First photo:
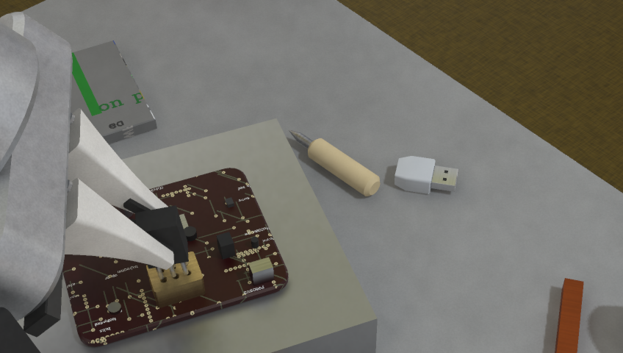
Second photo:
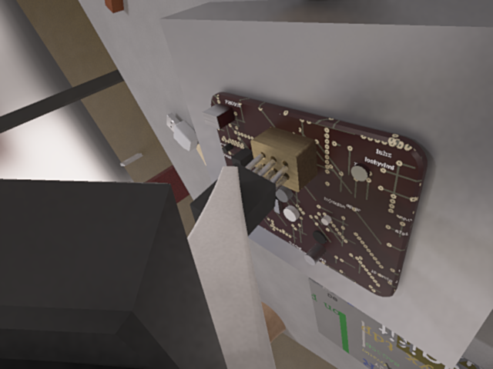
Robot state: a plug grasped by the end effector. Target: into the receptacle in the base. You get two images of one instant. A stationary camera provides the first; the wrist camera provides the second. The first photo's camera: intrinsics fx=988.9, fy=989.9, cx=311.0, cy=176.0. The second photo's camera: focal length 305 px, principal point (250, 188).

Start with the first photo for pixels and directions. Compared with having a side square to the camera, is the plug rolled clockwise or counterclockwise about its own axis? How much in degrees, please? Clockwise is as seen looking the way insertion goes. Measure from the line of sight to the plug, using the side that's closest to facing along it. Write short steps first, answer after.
Across its tip, its midline runs from (159, 273) to (187, 267)
Square to the camera, that would run from (160, 275) to (187, 265)
So it's rolled about 12° clockwise
So: 12° clockwise

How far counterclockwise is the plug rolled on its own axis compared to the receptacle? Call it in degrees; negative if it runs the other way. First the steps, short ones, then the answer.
Across its tip, its midline runs from (159, 273) to (187, 267)
Matched to the receptacle, that would run from (160, 275) to (187, 265)
So it's rolled about 12° clockwise
So: -12

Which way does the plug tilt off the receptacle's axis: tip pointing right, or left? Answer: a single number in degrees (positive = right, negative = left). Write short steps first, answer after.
Tip at (173, 270)
30 mm back along its center line: (156, 221)
If it were straight, that would be at (164, 222)
The difference has a component of 7.1 px left
At about 2.6 px/mm, that's 7.1 / 2.6 = 2.7 mm
Its back end leans asin(2.7 / 30) = 5° that way, so its tip points right
So: 5

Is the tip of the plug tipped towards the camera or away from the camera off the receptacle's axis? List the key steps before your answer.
If it were straight, the plug would be seen about 39° from end-on
It's seen about 42° from end-on
Its back end leans 42 - 39 = 3° away from the camera, so its tip points towards the camera
So: Towards
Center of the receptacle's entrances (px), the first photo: (174, 271)
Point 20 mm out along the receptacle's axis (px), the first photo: (168, 240)
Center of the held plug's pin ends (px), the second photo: (273, 167)
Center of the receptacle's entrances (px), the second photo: (274, 165)
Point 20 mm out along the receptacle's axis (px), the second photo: (233, 197)
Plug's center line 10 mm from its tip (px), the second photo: (255, 184)
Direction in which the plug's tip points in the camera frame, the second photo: [0.62, -0.62, 0.49]
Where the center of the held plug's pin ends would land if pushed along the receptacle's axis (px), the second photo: (274, 165)
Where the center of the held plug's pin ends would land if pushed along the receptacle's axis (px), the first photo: (173, 271)
